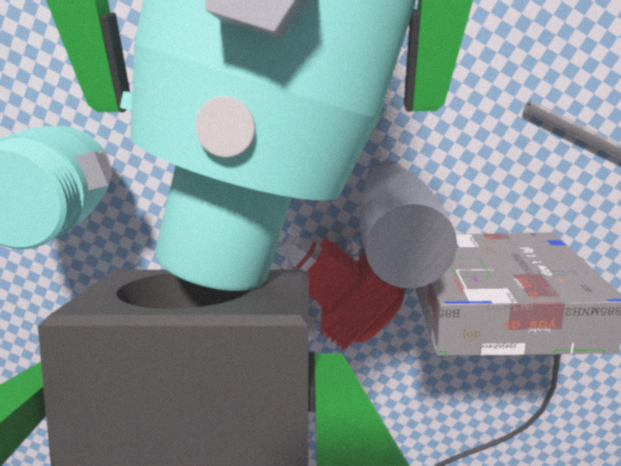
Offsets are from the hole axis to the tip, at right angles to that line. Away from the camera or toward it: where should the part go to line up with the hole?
Toward it
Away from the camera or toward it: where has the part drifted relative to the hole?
Away from it
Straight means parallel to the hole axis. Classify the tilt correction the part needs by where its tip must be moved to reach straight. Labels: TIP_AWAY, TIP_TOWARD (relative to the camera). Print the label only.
TIP_TOWARD
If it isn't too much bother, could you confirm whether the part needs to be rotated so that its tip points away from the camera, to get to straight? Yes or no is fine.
No
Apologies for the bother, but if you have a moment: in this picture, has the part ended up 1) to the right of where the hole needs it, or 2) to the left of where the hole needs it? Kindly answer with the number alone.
1
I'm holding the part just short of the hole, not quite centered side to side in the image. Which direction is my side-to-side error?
Rightward.
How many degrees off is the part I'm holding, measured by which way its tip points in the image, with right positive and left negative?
-16°
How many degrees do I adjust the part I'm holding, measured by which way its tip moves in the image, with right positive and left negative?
16°
